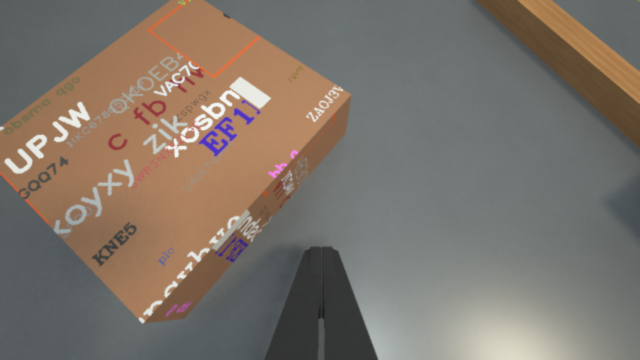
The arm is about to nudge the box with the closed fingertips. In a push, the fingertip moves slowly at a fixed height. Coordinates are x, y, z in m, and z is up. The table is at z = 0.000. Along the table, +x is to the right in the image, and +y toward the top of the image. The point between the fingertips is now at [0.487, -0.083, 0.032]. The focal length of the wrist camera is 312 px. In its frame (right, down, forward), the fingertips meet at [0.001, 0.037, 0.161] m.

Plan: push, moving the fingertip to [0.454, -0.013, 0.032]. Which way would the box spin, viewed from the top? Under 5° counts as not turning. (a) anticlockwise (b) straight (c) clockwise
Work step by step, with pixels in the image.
The push goes from [321, 251] to [264, 134].
In the image, it goes mostly up.
The center of mass is at [185, 139]. Projected to the push's height, it's at [178, 131].
The push's line passes right of the center of mass.
Pushing up, right of the center of mass, turns it counterclockwise.
Answer: a

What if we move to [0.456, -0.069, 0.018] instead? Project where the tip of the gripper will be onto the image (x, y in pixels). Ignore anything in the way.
[265, 232]

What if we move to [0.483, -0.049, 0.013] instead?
[313, 200]
